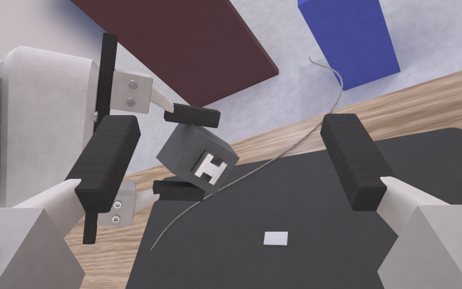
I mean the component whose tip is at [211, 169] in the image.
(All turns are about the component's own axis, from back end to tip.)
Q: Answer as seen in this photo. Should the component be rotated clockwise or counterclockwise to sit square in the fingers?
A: Counterclockwise
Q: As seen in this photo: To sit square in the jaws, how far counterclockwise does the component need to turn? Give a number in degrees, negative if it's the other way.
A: 25
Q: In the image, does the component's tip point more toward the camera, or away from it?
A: Toward
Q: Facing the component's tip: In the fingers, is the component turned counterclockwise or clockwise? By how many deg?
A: Clockwise, 25 degrees
